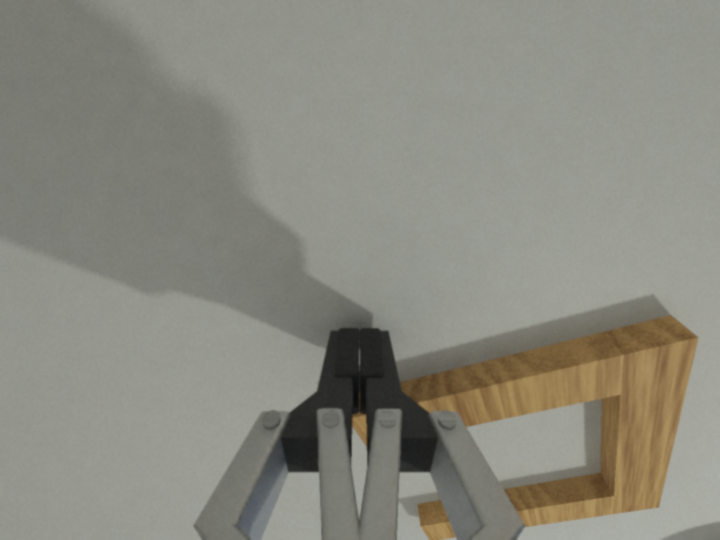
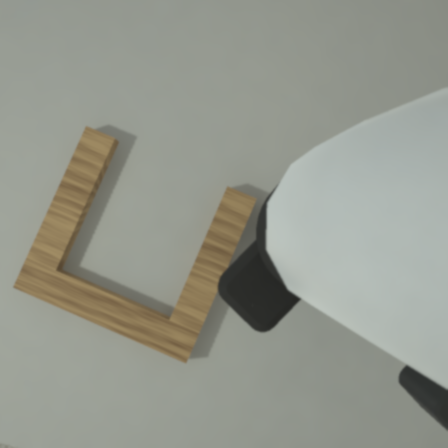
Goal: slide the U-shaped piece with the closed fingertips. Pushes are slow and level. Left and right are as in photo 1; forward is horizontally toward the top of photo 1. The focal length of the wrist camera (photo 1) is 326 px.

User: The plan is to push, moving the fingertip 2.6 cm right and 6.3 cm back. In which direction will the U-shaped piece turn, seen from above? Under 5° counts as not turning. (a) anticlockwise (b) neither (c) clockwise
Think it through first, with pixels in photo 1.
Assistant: The push goes from (359, 347) to (414, 443).
In photo 1, it goes mostly down.
The center of mass is at (548, 451).
The push's line passes left of the center of mass.
Pushing down, left of the center of mass, turns it counterclockwise.
Answer: a
